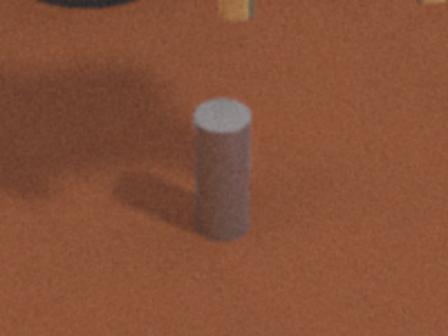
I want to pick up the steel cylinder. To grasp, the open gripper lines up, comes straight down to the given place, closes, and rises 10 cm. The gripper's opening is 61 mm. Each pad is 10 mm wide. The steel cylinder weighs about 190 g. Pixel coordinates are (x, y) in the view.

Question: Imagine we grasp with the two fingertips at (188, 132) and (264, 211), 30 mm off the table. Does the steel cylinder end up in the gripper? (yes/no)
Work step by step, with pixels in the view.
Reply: Way in: clear.
The fingers overlap it by 28 mm from their tips.
Width at the pads: 22 mm
Once gripped, the pads press on it head-on.
Weight: about 190 g
Center of mass: (222, 171), 1 mm horizontally from the middle of where it's gripped
The pads can hold that.
Answer: yes
